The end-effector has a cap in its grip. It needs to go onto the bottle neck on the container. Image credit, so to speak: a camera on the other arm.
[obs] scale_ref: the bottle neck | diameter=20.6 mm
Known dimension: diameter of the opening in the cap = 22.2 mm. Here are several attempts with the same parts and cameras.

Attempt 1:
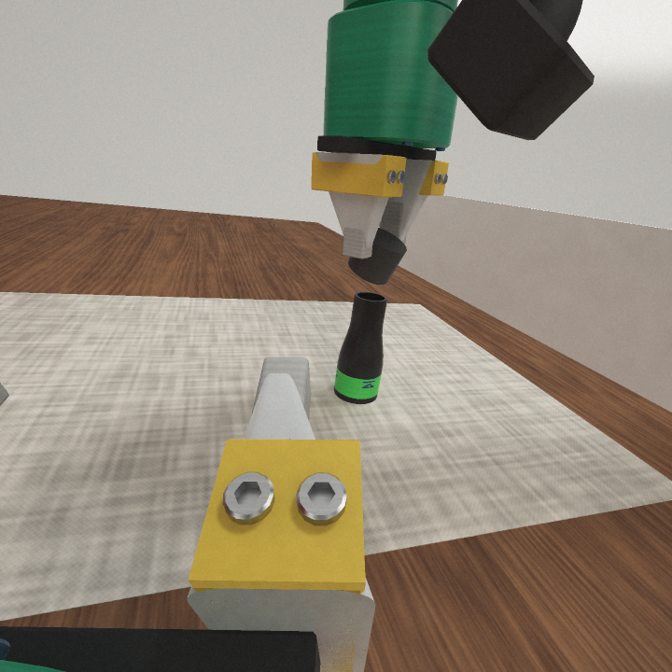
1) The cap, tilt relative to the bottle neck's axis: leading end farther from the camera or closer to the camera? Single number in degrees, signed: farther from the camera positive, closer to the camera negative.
13

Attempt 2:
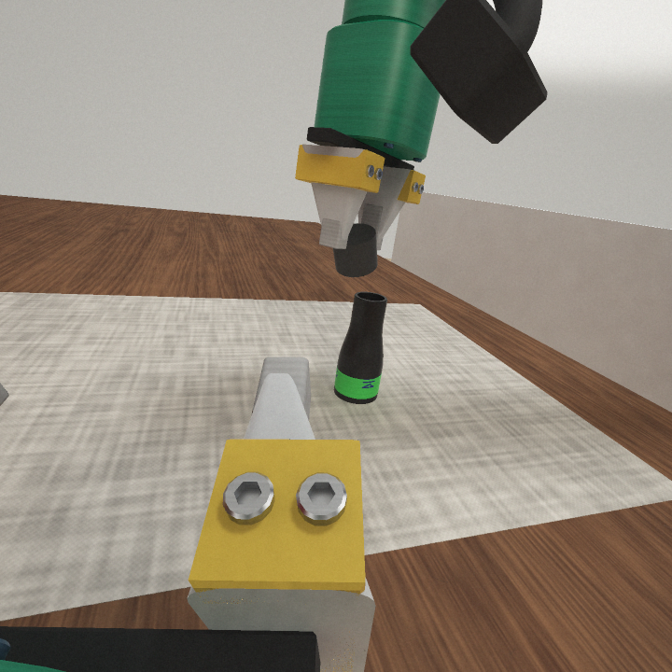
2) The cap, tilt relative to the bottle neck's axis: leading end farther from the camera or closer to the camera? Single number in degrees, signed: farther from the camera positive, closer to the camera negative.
22

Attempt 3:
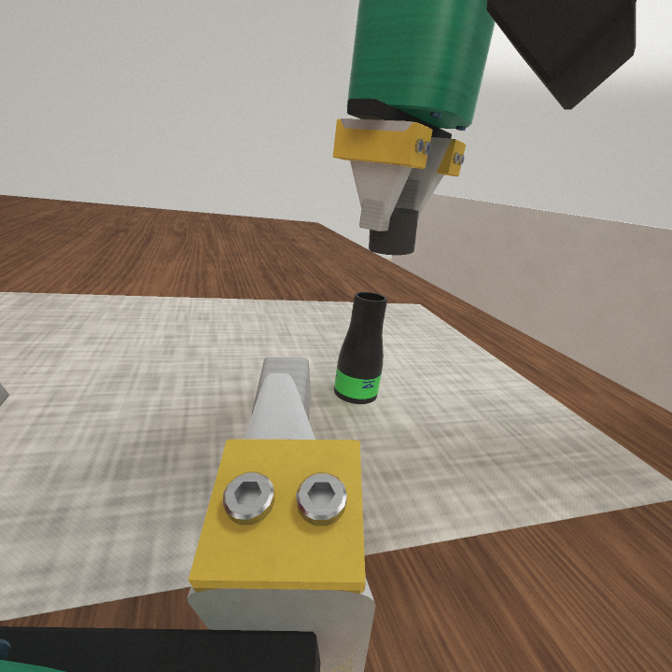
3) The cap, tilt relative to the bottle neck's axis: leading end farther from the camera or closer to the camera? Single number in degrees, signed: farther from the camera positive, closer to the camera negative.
4

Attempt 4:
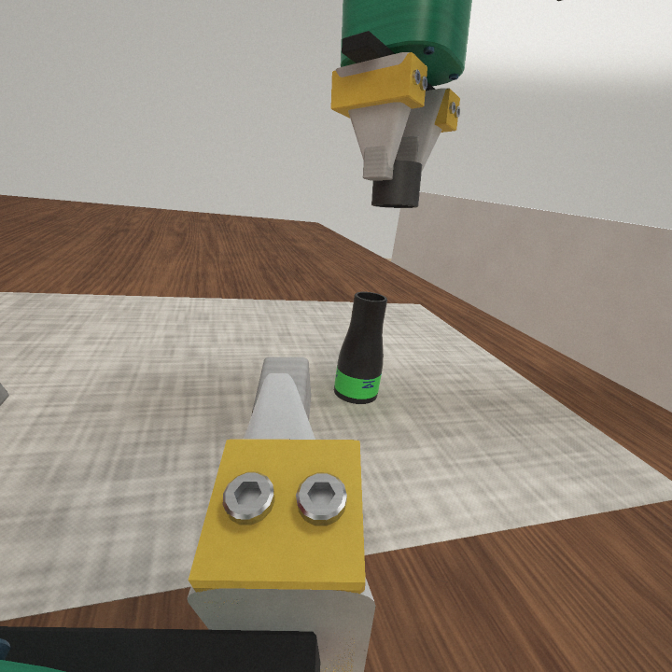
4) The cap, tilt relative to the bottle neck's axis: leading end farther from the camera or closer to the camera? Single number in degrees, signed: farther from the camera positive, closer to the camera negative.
-7
